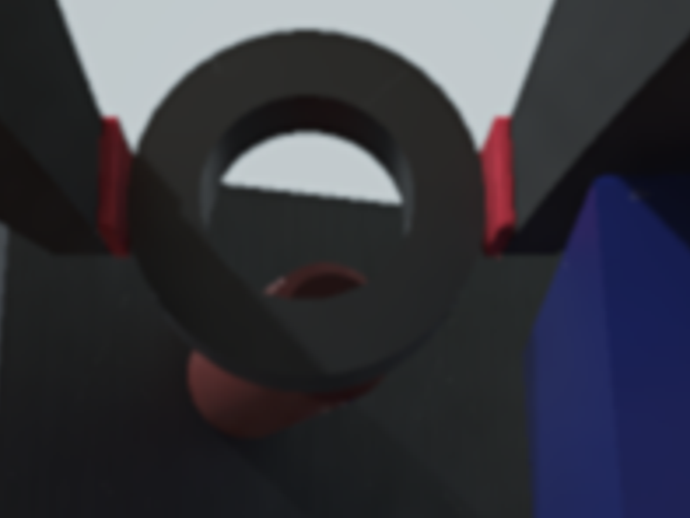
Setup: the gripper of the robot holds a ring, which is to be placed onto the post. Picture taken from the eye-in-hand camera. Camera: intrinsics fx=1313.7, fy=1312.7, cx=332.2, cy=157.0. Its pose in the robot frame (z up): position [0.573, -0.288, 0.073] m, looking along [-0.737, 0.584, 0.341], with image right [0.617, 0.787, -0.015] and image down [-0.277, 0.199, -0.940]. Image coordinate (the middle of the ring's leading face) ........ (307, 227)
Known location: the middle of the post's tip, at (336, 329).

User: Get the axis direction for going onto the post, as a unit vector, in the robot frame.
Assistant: [-0.96, 0.27, 0.00]

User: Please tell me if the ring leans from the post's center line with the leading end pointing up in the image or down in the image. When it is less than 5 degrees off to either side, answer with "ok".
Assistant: ok

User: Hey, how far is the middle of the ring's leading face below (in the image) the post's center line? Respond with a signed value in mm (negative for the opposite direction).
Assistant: -11.6

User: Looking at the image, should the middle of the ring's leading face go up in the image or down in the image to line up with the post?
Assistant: down

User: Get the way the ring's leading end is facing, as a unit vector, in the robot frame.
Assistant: [-0.80, 0.60, 0.04]

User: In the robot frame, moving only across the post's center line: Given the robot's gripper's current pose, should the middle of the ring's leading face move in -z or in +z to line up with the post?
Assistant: -z

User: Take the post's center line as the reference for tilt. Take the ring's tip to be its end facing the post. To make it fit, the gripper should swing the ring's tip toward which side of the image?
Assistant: Left

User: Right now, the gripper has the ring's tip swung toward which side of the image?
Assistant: Right

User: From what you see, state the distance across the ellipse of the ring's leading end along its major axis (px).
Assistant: 330 px

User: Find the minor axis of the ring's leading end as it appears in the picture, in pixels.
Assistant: 318 px

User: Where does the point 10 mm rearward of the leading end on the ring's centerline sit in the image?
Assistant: (307, 207)

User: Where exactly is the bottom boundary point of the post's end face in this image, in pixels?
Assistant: (336, 386)

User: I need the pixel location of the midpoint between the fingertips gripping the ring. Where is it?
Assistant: (307, 205)

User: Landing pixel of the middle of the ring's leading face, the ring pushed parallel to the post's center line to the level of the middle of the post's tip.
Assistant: (282, 245)

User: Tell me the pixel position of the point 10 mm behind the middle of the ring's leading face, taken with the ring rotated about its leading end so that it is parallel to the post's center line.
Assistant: (334, 206)
